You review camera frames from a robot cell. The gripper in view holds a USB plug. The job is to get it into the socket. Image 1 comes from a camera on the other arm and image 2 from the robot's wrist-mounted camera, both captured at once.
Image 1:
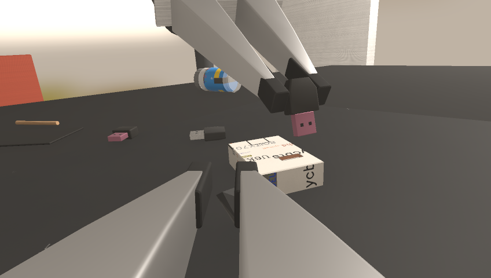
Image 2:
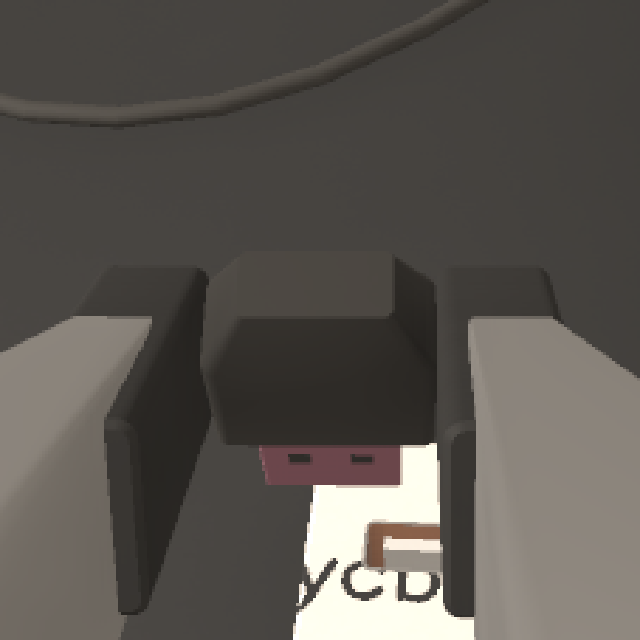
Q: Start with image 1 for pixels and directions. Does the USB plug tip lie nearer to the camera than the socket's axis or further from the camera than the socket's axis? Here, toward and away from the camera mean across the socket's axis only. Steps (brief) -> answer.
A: Image 1: leading end at (305, 134), socket at (290, 157)
Image 2: leading end at (334, 463), socket at (434, 548)
Let g be the gap along the axis, d the offset away from image 1's camera, and s the offset to the right in image 1
s ≈ 7.8 mm
In image 1 it looks 12.1 mm out along the axis: 0.93 g + 0.37 d - 0.01 s = 12.1
In image 2 it looks 7.6 mm out along the axis: 0.59 g - 0.67 d + 0.45 s = 7.6
Solving: g = 11.5 mm, d = 4.0 mm
Answer: further

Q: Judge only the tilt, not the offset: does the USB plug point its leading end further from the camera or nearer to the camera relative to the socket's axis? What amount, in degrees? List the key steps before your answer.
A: If it were straight, the USB plug would be seen about 73° from end-on
It's seen about 84° from end-on
Its top leans 84 - 73 = 11° further from the camera, so its leading end points nearer to the camera
Answer: nearer, 11°

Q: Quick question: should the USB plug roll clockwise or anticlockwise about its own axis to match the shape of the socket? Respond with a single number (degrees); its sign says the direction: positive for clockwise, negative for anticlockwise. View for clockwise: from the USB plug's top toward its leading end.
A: 4
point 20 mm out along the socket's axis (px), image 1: (290, 121)
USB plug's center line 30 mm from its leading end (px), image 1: (297, 79)
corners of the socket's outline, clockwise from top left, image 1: (278, 157), (298, 153), (303, 156), (282, 160)
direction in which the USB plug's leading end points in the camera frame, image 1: [0.16, 0.98, 0.09]
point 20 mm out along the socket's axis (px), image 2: (432, 409)
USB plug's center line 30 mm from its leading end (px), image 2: (314, 285)
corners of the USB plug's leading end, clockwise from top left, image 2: (268, 440), (402, 441), (402, 486), (266, 486)
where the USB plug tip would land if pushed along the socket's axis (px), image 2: (341, 540)
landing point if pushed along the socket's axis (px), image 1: (305, 154)
